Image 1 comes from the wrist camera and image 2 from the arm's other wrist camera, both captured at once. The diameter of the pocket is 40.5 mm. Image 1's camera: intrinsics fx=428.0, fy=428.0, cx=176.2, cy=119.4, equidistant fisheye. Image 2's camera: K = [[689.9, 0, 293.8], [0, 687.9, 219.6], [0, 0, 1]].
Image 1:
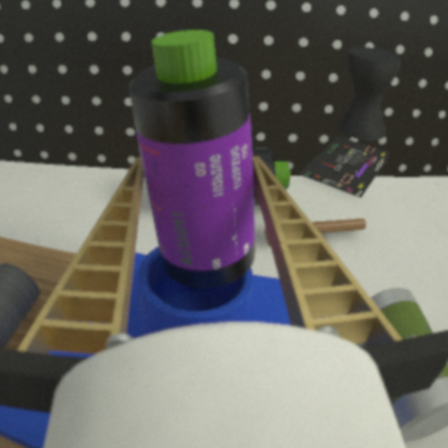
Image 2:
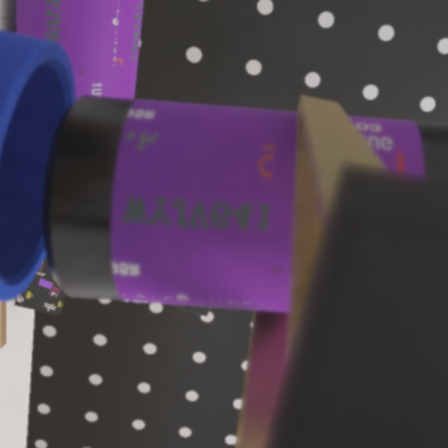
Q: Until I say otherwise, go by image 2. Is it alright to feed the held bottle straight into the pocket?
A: No. Tilt the held bottle's back end 6.7° down in the image and 2.8° farther from the camera, pivoting on its leading end. Shift the held bottle 3.0 mm up in the image and 5.6 mm closer to the camera. Then push it straight in.
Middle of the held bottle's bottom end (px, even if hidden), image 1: (208, 257)
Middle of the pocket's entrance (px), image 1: (195, 273)
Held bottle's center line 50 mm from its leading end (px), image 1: (196, 154)
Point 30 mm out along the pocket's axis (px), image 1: (197, 218)
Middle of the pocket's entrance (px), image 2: (37, 173)
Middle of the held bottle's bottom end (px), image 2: (73, 195)
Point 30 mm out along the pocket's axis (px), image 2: (196, 203)
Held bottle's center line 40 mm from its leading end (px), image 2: (277, 210)
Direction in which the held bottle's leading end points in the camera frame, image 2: [-1.00, -0.07, -0.04]
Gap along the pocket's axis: 5.8 mm
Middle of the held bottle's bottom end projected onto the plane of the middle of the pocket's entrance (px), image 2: (42, 189)
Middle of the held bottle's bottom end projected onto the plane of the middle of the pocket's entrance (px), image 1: (208, 267)
